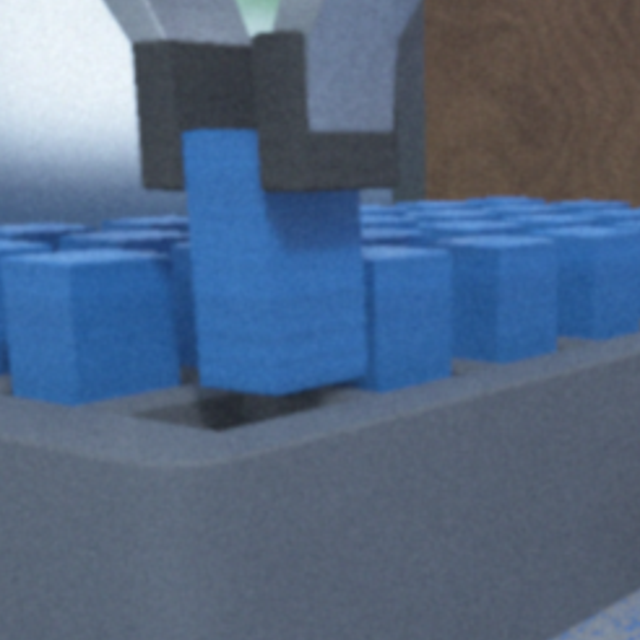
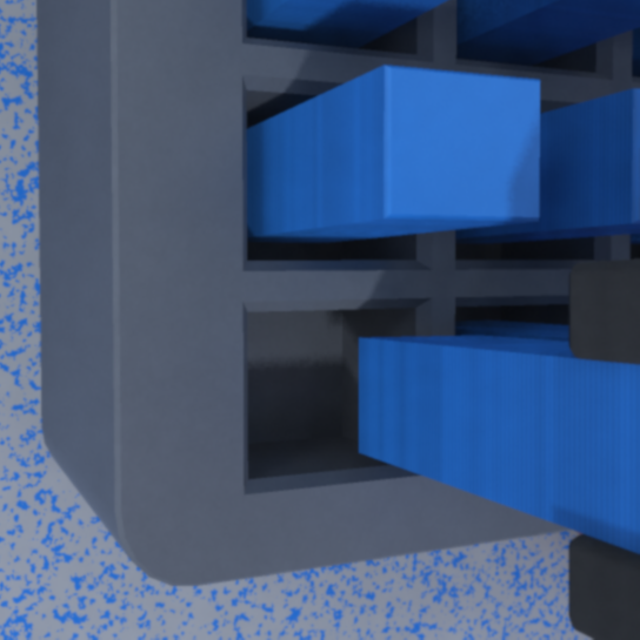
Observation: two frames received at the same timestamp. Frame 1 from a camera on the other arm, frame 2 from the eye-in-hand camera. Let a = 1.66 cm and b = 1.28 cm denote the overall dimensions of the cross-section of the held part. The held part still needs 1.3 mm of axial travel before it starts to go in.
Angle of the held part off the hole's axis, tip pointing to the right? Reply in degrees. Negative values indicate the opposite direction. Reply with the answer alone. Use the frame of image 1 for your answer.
1
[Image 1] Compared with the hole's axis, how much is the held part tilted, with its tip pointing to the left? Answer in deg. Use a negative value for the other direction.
-1
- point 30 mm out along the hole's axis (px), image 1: (220, 149)
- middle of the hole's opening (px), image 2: (342, 392)
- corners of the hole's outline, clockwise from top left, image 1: (106, 409), (242, 382), (351, 398), (219, 429)
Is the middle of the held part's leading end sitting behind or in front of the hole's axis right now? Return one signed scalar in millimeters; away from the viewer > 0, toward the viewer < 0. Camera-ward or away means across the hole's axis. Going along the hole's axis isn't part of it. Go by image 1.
6.5
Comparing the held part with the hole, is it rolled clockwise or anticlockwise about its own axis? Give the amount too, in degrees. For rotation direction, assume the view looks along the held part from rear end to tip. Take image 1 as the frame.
1° clockwise
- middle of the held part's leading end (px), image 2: (418, 391)
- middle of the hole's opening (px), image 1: (231, 403)
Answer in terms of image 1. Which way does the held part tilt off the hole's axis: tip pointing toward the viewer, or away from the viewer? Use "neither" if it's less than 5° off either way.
neither
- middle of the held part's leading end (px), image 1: (285, 382)
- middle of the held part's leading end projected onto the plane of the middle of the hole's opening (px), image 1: (286, 392)
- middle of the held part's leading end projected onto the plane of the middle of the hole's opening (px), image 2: (410, 389)
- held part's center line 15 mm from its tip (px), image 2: (546, 416)
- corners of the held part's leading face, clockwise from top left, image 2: (356, 337), (477, 335), (477, 443), (356, 451)
